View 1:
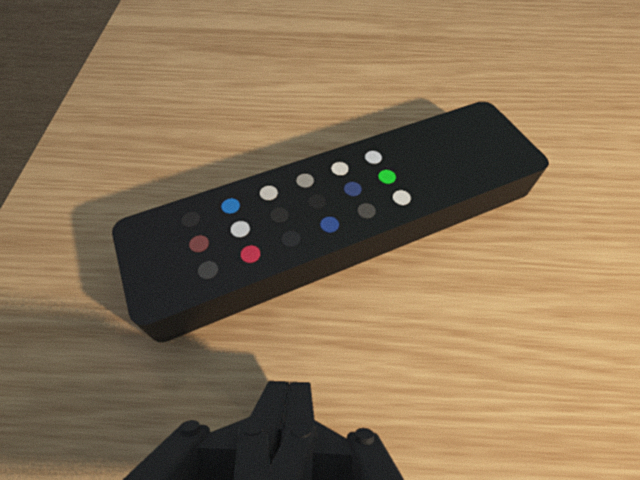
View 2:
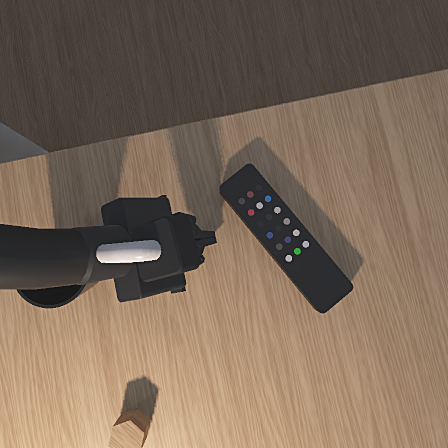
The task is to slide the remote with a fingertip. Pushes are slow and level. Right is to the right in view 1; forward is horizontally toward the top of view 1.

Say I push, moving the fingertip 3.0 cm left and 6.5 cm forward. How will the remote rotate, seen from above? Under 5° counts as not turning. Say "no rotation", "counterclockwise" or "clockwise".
clockwise
